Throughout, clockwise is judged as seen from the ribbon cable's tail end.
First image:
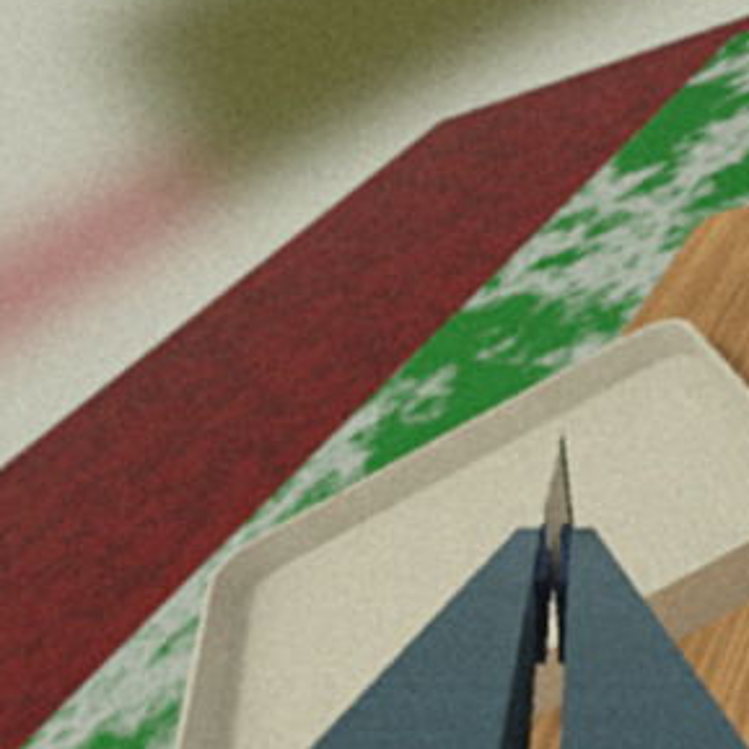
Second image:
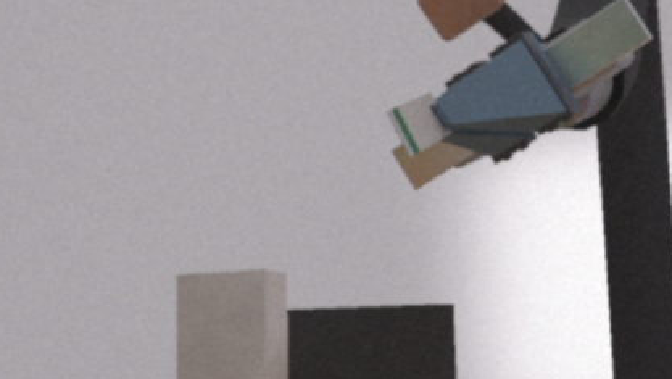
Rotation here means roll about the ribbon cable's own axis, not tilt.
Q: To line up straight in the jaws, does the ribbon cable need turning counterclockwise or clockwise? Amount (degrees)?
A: clockwise, 6.0 degrees
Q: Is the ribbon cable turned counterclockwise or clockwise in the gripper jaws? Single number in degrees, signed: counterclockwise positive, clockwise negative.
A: 6.0
